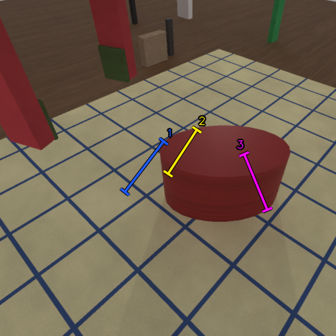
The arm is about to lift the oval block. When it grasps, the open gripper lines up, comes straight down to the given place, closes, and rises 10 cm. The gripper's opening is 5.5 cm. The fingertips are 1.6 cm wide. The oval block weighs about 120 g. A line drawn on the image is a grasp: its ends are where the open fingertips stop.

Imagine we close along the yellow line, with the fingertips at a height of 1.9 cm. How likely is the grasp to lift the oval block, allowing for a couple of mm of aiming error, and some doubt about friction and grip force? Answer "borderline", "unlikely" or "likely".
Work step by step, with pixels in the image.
Open fingertips: (168, 173) and (196, 129)
Way in: a finger hits the oval block at (160, 147).
Answer: unlikely
